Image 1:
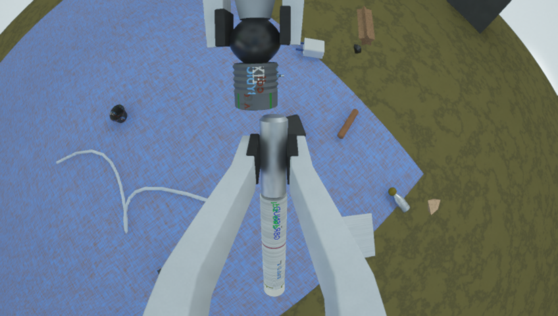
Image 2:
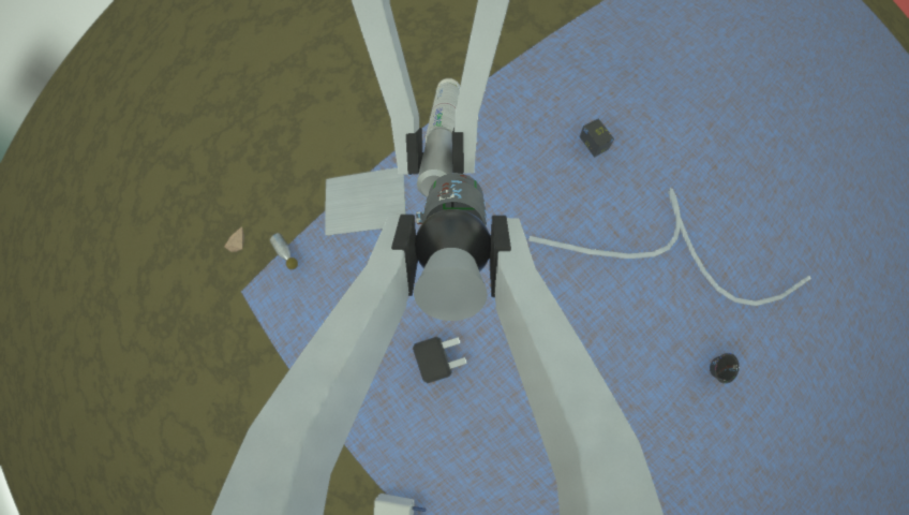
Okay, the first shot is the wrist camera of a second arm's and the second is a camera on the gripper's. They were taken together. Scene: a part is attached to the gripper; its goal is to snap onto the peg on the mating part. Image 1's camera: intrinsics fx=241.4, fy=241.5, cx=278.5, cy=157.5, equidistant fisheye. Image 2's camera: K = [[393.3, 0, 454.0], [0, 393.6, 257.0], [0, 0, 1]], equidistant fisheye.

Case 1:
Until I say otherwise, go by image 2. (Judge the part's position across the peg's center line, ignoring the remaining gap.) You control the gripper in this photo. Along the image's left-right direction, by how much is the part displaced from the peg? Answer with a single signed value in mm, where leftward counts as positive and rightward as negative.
-10.2 mm
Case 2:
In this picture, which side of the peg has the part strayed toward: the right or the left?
It has strayed toward the right.
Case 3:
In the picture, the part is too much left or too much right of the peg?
Too much right
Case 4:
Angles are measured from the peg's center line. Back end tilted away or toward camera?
toward
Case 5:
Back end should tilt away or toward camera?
away
